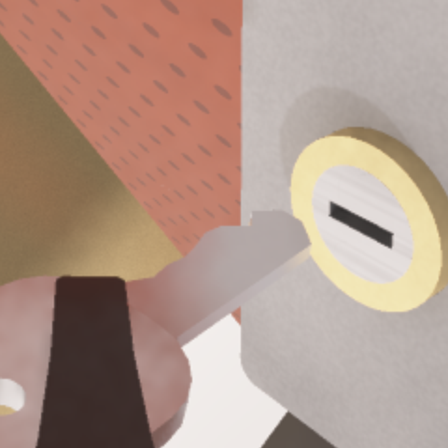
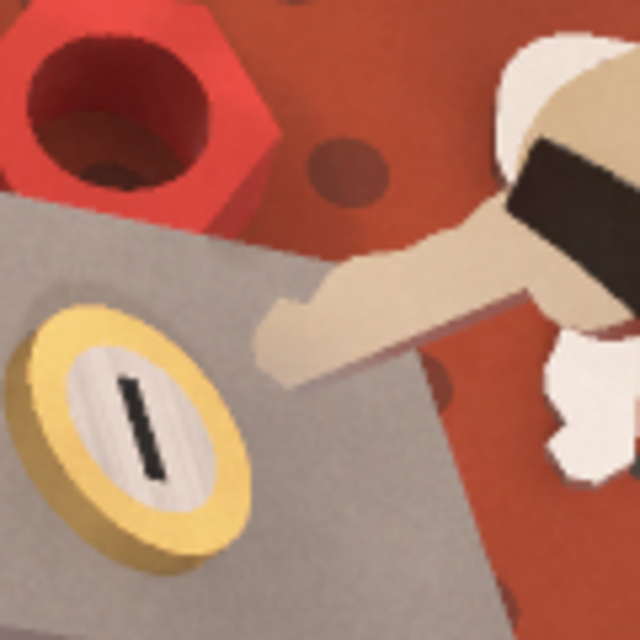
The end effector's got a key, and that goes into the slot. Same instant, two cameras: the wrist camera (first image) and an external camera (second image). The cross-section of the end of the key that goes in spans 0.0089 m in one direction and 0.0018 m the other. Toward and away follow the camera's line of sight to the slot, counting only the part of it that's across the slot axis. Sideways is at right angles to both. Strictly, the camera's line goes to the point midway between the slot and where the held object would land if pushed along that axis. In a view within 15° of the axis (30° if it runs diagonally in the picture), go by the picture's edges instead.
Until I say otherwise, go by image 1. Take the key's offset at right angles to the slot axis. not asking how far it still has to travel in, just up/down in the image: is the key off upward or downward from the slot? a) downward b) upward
b
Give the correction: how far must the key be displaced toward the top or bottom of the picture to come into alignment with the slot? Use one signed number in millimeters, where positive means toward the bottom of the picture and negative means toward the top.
+4 mm
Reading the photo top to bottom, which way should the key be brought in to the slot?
Toward the bottom
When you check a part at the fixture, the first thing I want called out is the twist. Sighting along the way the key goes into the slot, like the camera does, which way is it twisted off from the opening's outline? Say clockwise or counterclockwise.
clockwise
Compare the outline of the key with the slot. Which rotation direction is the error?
Clockwise
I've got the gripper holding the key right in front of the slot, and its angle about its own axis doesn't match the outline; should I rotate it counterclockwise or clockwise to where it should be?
Rotate it 7° counterclockwise.
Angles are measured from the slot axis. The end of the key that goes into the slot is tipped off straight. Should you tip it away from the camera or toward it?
toward
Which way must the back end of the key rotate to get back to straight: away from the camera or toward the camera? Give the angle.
Away from the camera, 11°
